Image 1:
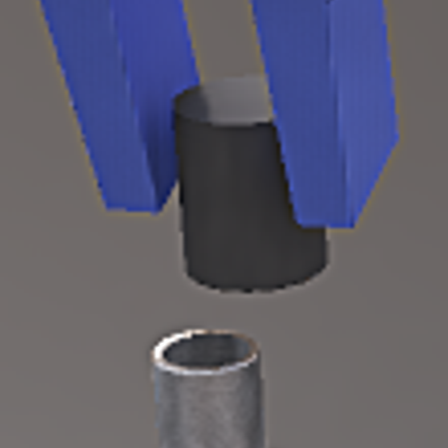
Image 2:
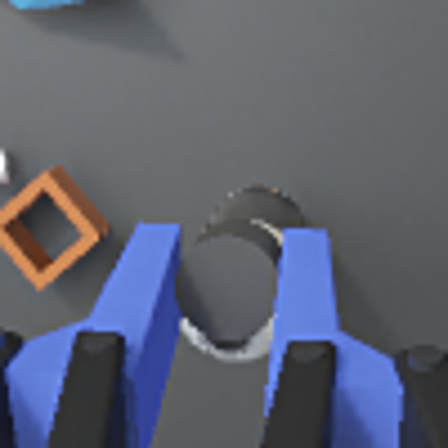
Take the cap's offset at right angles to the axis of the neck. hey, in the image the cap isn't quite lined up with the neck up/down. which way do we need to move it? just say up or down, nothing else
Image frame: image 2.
down
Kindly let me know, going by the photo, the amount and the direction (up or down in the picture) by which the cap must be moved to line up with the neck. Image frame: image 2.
Down, 12.2 mm
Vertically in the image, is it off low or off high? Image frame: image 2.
High
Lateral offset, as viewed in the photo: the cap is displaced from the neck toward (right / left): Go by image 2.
Right
